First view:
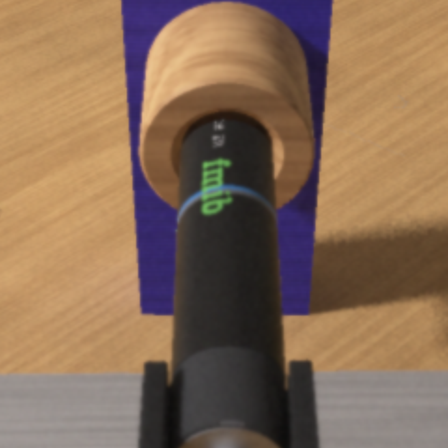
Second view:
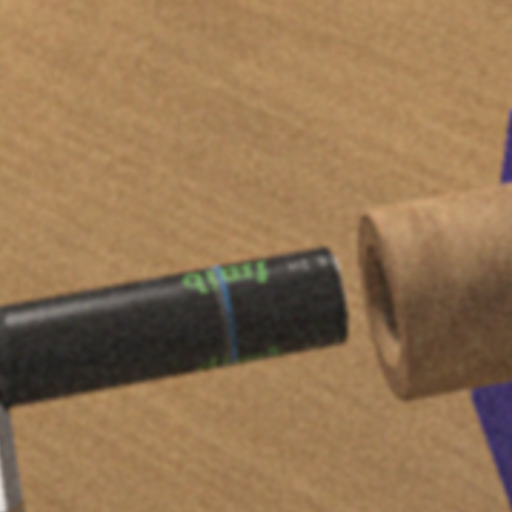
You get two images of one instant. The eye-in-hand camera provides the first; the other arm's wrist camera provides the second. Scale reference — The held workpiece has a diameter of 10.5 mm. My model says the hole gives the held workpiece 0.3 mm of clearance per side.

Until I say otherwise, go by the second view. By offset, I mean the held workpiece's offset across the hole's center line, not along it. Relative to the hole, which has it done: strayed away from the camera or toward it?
toward
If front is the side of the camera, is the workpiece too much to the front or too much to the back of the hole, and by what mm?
Too much to the front, 2.7 mm.
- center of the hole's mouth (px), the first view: [227, 156]
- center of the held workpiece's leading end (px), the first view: [226, 157]
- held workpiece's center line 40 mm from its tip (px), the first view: [228, 429]
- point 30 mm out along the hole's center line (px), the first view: [228, 335]
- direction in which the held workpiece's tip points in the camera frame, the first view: [-0.02, -0.70, 0.72]
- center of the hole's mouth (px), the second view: [381, 305]
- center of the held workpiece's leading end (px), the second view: [337, 294]
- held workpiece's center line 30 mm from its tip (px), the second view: [57, 346]
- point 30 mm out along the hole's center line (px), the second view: [106, 357]
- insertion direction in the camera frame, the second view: [0.98, -0.15, 0.15]
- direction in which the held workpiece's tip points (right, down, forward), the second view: [0.98, -0.15, 0.15]
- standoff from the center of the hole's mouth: 5.0 mm
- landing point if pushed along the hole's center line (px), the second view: [382, 286]
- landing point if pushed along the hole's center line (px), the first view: [226, 132]
